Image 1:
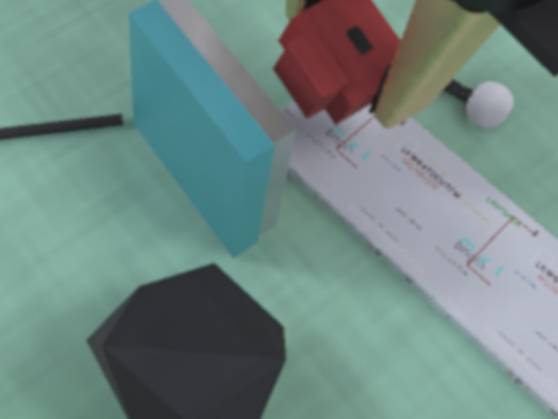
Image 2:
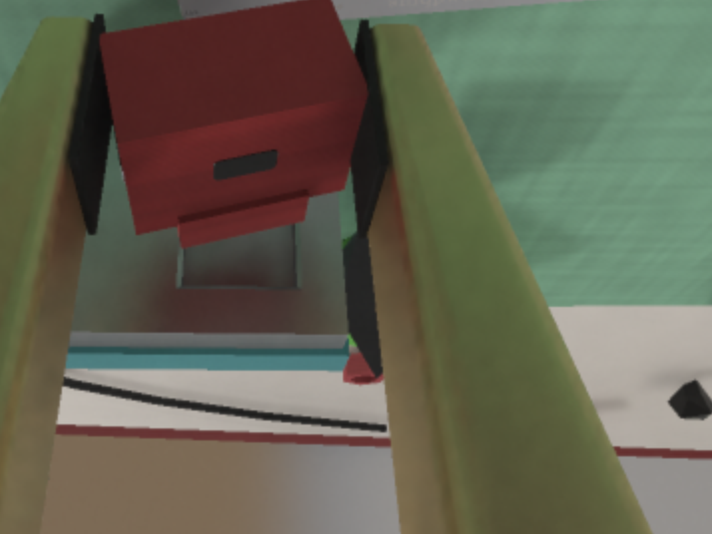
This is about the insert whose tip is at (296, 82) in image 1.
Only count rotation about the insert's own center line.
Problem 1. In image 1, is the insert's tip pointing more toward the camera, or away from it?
Toward
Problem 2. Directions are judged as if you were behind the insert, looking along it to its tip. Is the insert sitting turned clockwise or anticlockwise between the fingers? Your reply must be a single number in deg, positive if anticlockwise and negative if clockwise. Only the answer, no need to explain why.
+14
